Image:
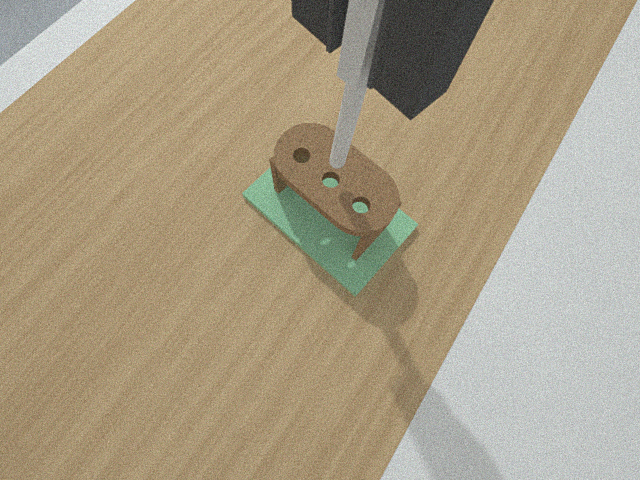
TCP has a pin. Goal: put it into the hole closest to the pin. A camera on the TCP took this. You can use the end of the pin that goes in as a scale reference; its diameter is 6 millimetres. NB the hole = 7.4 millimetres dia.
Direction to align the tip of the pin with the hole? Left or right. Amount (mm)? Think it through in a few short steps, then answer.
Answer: Tip at [337, 161], hole at [330, 179]
Gap along the axis ≈ 12.2 mm
Pushed straight in, it lands at [334, 176]
Its miss has a component of 3.2 px right
Scale that way ≈ 2.43 px/mm
Offset = 3.2 / 2.43 = 1.3 mm
So: Left, 1.3 mm
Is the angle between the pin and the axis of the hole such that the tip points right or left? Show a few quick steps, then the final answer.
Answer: Tip at [337, 161]
50 mm back along its center line: [361, 66]
If it were straight, that would be at [354, 60]
The difference has a component of 7.4 px right
At about 3.99 px/mm, that's 7.4 / 3.99 = 1.9 mm
Its tail end leans asin(1.9 / 50) = 2° that way, so its tip points left
So: Left
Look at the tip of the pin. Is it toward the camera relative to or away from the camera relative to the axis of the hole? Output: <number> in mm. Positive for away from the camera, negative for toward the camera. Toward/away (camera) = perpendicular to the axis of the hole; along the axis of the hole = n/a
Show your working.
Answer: Tip at [337, 161], hole at [330, 179]
Gap along the axis ≈ 12.2 mm
Pushed straight in, it lands at [334, 176]
Its miss has a component of 3.8 px away from the camera
Scale that way ≈ 2.18 px/mm
Offset = 3.8 / 2.18 = 1.7 mm
So: 1.7
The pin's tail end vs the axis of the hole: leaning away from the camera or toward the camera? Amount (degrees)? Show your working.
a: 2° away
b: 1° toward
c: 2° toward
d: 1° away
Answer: If it were straight, the pin would be seen about 30° from end-on
It's seen about 29° from end-on
Its tail end leans 30 - 29 = 1° toward the camera, so its tip points away from the camera
So: b
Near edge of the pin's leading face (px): [336, 168]
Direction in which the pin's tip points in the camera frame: [-0.07, 0.29, 0.95]
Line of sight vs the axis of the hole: 27°
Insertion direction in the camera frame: [-0.04, 0.32, 0.95]
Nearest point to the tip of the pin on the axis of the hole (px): [333, 164]
